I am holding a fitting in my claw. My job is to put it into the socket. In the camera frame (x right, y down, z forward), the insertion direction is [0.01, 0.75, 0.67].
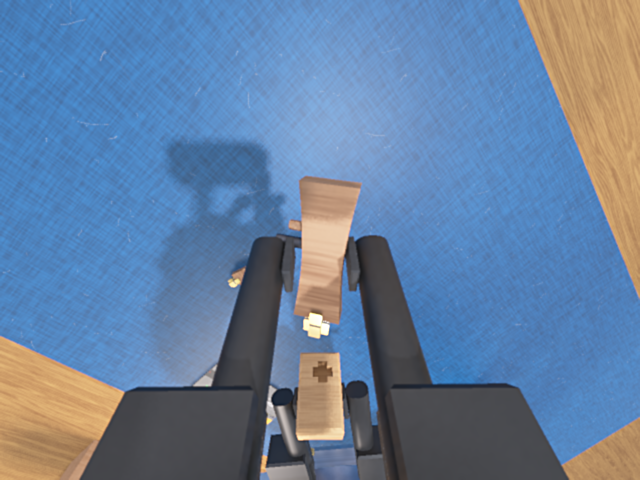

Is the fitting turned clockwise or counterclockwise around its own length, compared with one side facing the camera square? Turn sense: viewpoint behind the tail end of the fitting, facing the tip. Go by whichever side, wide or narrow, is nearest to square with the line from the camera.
Clockwise
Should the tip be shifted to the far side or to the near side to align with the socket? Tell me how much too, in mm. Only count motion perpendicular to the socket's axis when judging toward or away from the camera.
Near side, 1 mm
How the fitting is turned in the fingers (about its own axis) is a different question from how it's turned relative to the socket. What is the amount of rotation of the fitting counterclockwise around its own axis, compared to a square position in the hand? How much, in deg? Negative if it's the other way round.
-13
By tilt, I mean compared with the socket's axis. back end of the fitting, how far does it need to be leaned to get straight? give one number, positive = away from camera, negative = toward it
-15°
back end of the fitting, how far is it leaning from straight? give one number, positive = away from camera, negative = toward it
+15°
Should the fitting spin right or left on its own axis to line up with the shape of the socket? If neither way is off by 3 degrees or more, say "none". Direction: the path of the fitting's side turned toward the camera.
Right
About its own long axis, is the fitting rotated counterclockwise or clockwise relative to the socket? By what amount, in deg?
Clockwise, 14 degrees
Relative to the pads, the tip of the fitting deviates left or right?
Left
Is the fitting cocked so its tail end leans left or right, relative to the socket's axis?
Right
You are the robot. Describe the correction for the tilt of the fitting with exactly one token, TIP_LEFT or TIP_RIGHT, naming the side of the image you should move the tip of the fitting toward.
TIP_RIGHT
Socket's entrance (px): (322, 371)
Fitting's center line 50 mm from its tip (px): (329, 194)
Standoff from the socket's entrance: 40 mm
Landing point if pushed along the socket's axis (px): (318, 370)
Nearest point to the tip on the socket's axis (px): (322, 329)
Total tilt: 16 degrees
